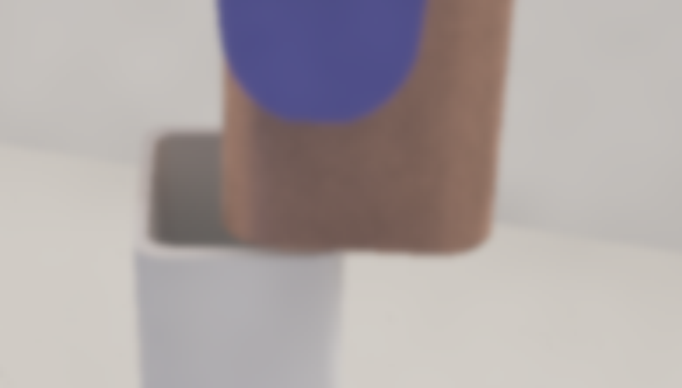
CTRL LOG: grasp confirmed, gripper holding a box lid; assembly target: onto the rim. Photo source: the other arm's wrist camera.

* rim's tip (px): [239, 186]
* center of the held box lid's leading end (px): [362, 178]
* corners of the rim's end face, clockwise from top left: [144, 125], [333, 125], [347, 256], [130, 256]
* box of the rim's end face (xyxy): [130, 125, 347, 256]
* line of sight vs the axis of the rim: 64 degrees
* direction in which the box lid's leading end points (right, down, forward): [-0.02, 0.81, 0.59]
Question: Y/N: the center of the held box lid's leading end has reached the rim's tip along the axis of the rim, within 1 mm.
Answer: yes
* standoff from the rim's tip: 0.5 mm
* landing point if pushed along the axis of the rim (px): [361, 186]
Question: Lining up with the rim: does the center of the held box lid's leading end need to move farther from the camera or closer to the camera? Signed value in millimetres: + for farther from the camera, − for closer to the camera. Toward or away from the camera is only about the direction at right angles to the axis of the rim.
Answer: -0.3
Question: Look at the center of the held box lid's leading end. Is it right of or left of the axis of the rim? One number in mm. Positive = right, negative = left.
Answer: 7.8
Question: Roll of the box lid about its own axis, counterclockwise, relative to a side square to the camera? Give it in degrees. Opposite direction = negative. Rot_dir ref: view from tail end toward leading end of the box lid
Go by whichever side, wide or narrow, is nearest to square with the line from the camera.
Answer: -2
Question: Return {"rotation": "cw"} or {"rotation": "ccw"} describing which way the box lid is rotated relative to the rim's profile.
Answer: {"rotation": "cw"}
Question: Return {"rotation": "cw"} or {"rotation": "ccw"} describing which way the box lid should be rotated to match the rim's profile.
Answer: {"rotation": "ccw"}
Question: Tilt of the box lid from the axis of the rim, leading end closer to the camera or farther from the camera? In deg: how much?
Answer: closer, 2 degrees
